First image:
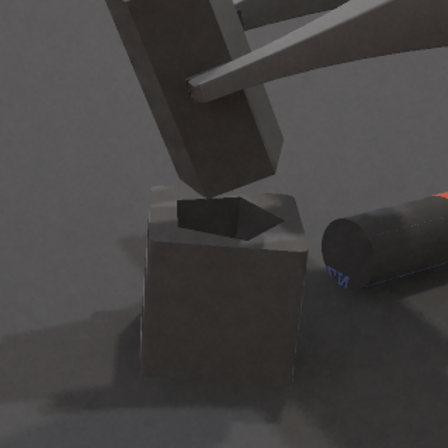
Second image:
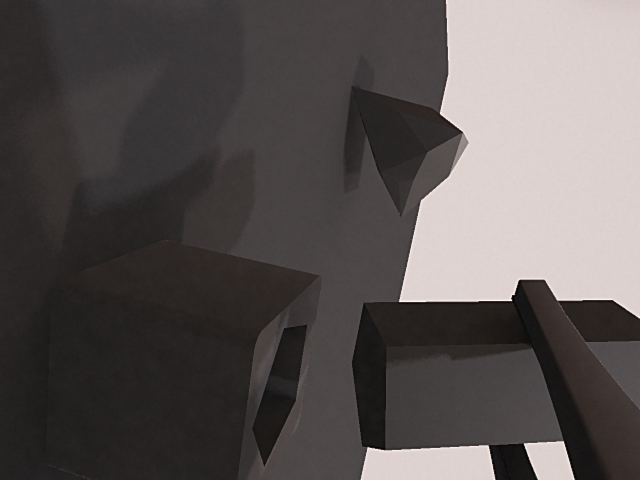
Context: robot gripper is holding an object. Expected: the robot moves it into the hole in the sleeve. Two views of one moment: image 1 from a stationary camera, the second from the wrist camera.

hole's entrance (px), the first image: [225, 216]
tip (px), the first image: [233, 166]
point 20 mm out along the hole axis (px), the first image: [232, 139]
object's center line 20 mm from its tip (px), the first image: [204, 93]
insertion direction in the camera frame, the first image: [-0.05, 0.95, 0.32]
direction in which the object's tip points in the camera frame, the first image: [0.37, 0.85, 0.37]
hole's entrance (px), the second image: [282, 388]
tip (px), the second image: [368, 380]
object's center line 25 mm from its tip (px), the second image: [501, 376]
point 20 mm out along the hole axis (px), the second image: [387, 418]
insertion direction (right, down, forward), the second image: [-0.95, -0.21, 0.23]
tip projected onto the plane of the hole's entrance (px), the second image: [286, 358]
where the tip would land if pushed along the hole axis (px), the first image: [228, 226]
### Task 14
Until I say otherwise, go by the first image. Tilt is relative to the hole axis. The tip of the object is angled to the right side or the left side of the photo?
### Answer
It is angled to the right side.
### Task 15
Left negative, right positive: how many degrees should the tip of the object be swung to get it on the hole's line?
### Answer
-24°
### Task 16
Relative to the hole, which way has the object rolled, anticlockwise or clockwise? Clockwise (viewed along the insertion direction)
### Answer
anticlockwise
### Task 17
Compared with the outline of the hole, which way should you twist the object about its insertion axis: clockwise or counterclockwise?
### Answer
Twist it clockwise.
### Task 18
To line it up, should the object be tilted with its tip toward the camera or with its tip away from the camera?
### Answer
Tilt it 8° with its tip toward the camera.
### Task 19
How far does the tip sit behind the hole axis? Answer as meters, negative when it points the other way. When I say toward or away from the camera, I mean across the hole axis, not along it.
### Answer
-0.006
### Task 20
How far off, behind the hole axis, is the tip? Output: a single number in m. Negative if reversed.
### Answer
-0.006
